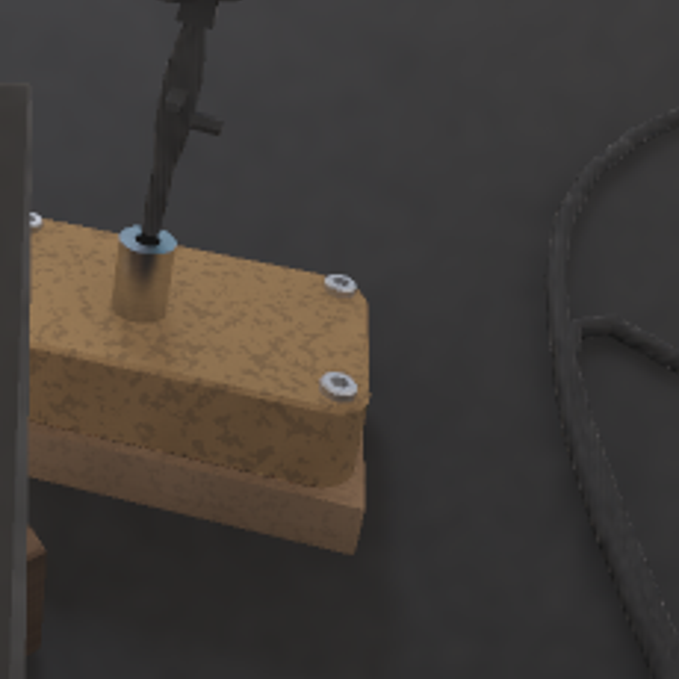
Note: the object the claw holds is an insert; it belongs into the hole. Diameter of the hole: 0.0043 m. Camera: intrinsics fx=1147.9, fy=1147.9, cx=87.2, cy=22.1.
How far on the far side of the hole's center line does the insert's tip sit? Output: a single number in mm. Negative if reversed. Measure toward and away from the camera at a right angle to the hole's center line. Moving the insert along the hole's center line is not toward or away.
1.7
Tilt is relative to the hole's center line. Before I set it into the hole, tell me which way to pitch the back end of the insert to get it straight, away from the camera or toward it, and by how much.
Away from the camera by 3°
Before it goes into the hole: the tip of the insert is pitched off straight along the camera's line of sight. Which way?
Away from the lens
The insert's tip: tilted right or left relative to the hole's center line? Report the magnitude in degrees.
left, 4 deg
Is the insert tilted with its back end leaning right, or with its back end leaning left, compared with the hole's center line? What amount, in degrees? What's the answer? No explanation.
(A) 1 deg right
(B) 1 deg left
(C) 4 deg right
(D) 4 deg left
C
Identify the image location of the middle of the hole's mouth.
[148, 239]
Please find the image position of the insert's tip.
[150, 230]
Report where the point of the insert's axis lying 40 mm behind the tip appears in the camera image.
[194, 26]
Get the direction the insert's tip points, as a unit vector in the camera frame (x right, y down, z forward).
[-0.17, 0.92, 0.36]
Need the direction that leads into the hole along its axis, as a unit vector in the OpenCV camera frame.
[-0.11, 0.95, 0.30]
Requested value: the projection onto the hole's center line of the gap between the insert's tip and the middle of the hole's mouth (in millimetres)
1.0 mm
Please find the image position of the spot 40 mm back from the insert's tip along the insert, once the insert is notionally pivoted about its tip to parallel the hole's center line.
[178, 19]
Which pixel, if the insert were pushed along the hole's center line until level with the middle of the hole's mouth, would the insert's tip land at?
[149, 235]
